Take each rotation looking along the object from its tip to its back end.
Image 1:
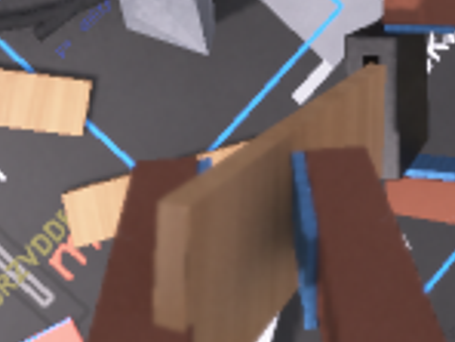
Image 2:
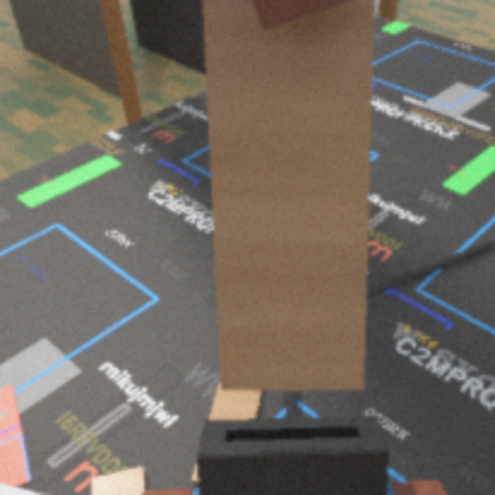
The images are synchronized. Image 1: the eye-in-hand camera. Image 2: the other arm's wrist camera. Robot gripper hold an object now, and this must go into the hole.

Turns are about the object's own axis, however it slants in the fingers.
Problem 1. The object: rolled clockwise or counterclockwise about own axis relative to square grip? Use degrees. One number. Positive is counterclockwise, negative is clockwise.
5
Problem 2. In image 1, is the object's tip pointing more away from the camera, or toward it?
Away
